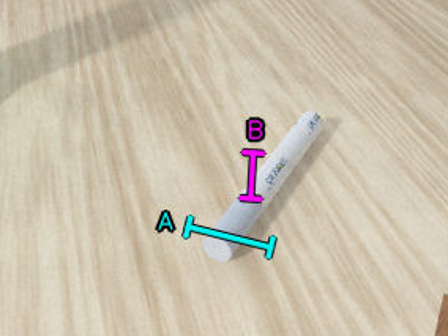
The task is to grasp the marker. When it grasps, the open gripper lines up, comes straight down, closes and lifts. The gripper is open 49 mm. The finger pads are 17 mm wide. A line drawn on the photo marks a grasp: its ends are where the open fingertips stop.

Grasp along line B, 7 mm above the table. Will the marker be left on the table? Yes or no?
Yes
